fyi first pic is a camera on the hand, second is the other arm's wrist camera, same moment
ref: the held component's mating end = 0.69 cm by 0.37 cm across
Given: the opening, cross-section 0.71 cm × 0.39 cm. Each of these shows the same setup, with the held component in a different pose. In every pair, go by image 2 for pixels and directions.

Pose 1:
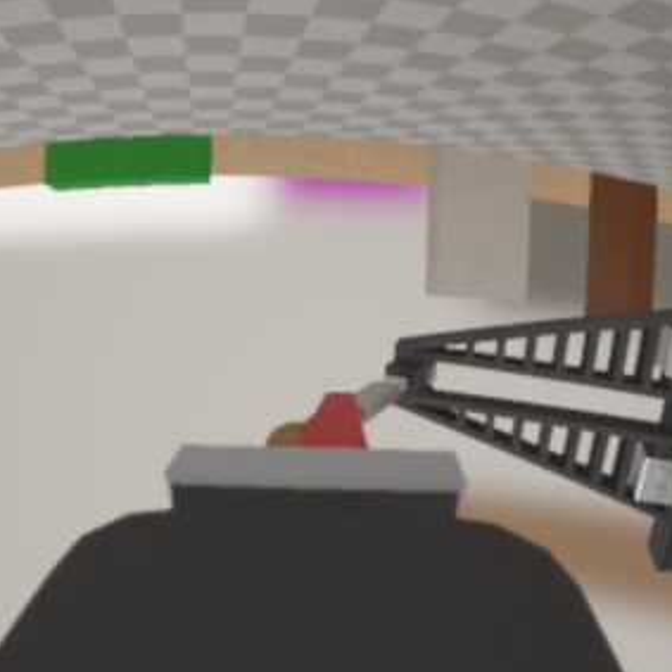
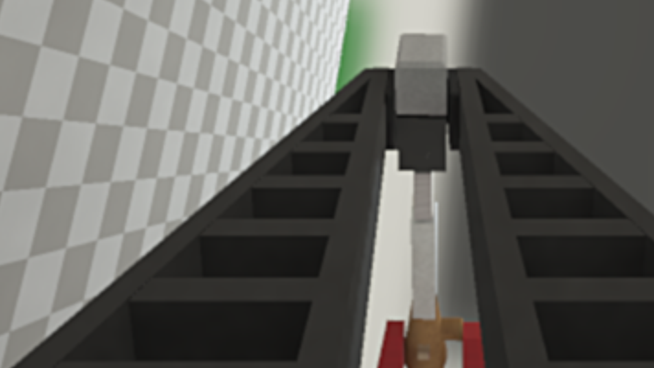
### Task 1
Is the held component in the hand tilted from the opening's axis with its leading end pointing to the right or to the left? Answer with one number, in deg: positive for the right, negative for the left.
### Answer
0
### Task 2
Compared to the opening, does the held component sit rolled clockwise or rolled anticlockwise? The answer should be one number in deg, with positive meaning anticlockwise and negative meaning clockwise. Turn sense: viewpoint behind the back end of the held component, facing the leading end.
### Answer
0
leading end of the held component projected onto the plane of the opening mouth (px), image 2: (423, 152)

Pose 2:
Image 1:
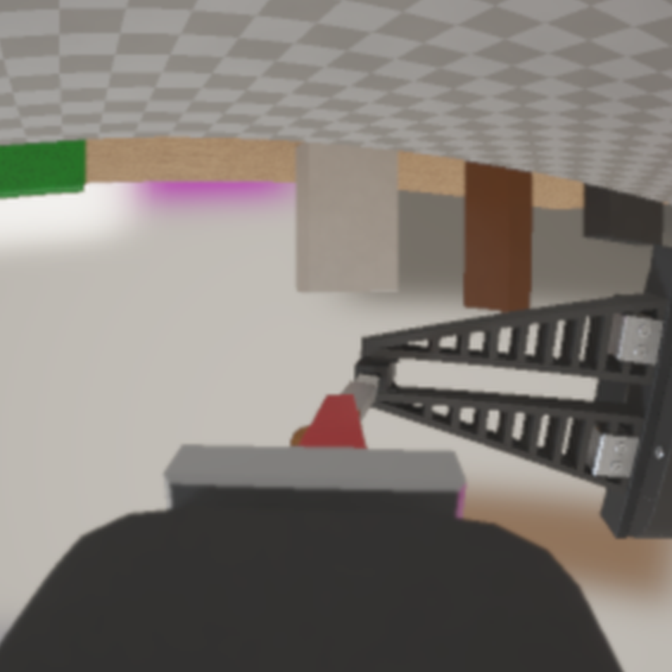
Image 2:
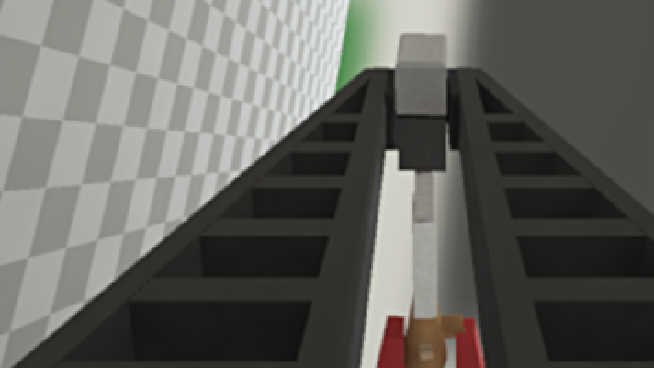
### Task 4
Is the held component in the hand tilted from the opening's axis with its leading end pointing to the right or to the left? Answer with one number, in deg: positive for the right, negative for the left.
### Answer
0
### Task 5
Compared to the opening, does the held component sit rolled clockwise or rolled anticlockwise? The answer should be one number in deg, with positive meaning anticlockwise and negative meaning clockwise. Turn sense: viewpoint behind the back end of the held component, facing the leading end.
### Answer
-5
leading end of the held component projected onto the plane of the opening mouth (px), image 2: (423, 152)

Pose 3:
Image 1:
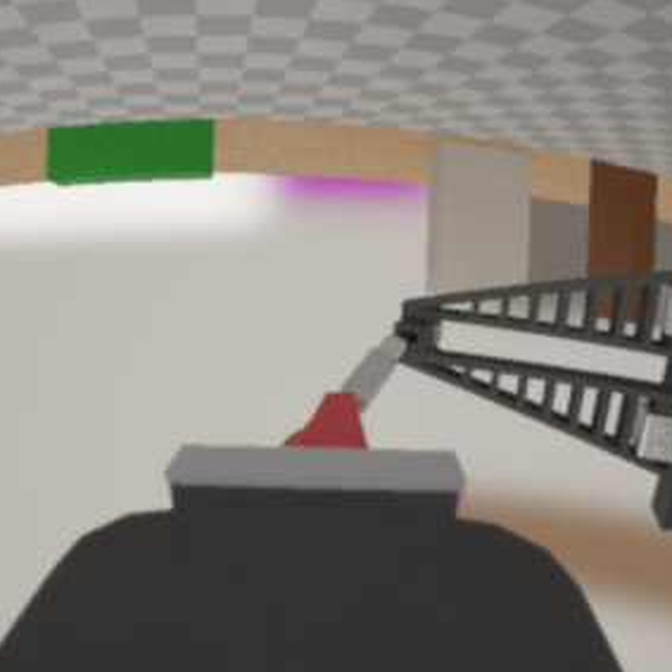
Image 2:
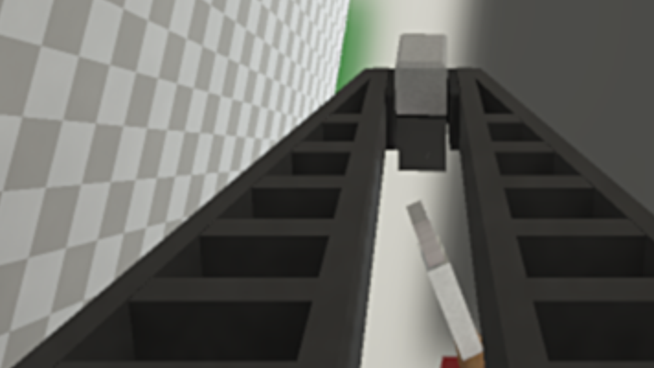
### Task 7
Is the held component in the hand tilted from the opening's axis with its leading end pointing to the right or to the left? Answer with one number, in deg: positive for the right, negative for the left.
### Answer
-17
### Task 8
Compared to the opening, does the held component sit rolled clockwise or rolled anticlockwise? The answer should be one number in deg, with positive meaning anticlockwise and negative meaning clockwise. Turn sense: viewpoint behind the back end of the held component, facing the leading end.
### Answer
-17
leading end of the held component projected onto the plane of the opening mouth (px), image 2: (416, 155)

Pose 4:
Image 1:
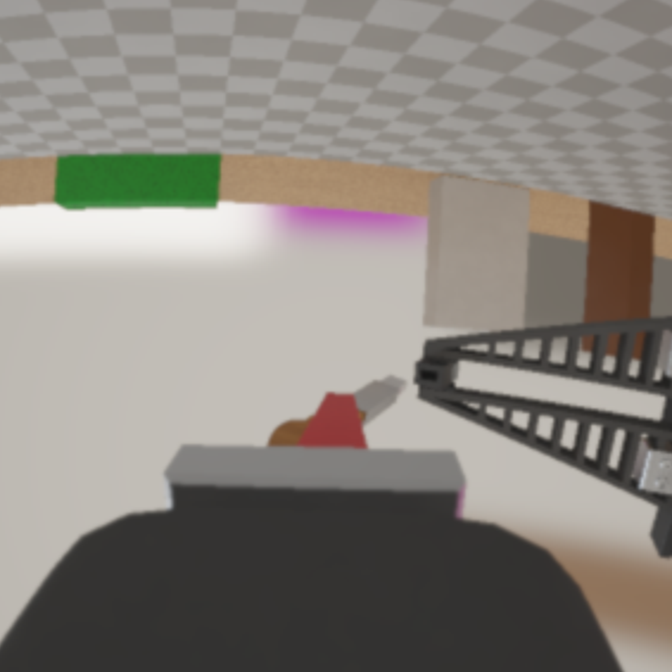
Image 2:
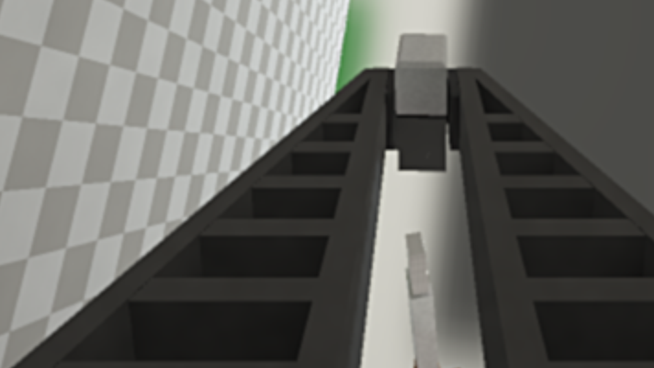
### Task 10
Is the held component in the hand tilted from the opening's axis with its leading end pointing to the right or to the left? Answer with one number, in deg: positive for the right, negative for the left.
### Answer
-3
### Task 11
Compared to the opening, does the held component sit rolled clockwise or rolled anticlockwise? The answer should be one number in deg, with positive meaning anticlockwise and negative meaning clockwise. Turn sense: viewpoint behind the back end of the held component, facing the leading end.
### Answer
-12
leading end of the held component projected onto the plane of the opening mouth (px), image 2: (413, 143)

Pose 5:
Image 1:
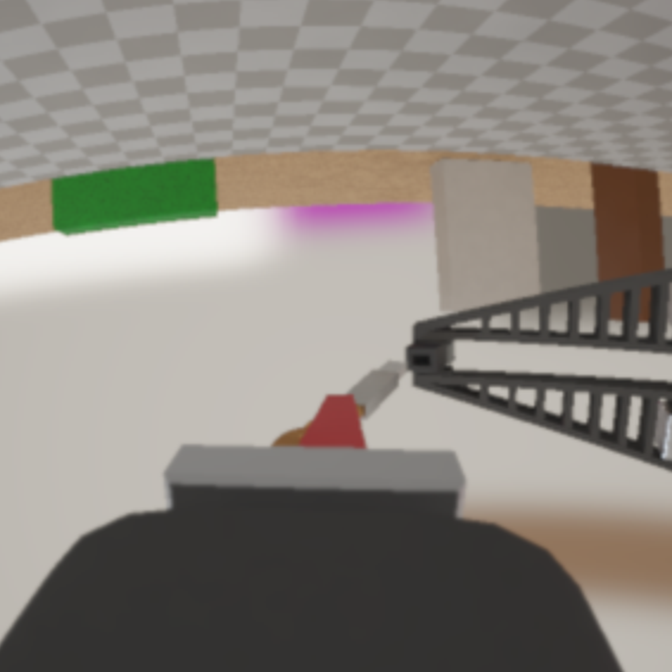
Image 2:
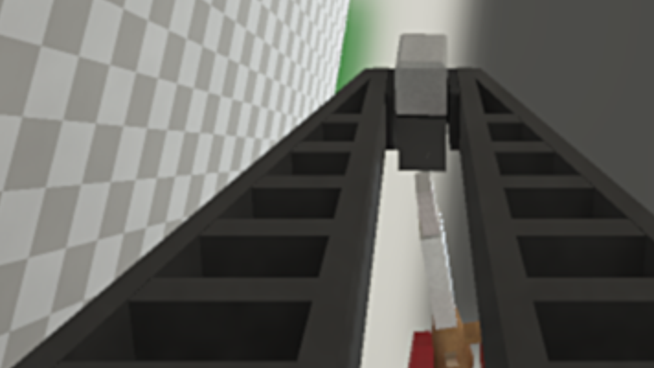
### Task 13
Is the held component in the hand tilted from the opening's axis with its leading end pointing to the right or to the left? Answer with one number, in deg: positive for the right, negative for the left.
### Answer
-7
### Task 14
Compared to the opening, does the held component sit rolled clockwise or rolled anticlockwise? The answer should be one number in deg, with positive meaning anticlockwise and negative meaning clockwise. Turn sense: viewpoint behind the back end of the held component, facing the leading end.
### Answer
-6
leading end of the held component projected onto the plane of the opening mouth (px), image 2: (422, 139)
